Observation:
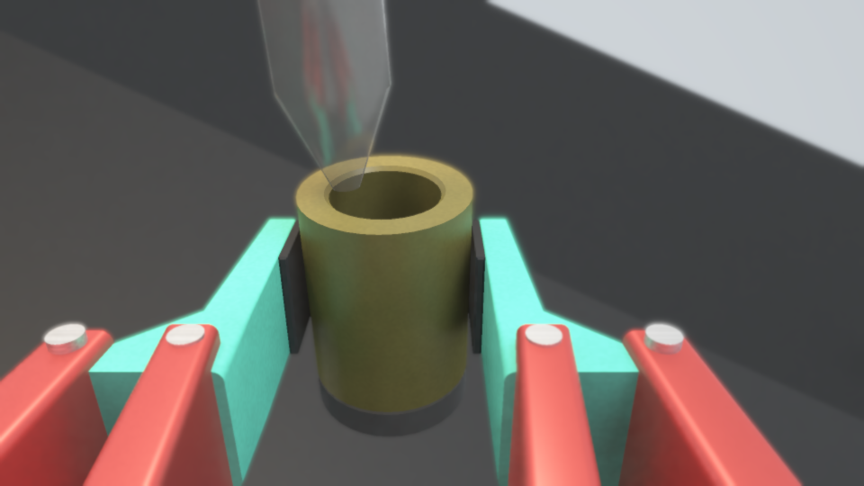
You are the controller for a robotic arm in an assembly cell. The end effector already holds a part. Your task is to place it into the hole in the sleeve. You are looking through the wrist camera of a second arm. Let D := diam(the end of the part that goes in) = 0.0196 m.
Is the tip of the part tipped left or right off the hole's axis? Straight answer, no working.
Right
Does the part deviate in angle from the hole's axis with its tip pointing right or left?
Right
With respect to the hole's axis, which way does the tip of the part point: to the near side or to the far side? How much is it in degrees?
Near side, 6°
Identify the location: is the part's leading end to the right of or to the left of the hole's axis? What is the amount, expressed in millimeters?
Left, 7 mm
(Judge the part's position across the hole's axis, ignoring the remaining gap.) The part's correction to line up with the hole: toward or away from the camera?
Toward
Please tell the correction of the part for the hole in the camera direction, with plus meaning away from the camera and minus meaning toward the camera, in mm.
-1 mm
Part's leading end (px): (346, 186)
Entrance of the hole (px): (385, 190)
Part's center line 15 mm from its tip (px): (335, 103)
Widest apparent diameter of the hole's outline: 113 px
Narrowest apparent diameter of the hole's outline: 50 px
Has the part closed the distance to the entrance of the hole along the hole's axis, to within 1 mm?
Yes
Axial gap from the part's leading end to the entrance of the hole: 0 mm
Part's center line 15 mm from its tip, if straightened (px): (340, 105)
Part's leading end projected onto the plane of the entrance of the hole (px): (346, 188)
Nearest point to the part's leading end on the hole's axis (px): (385, 188)
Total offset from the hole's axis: 7 mm
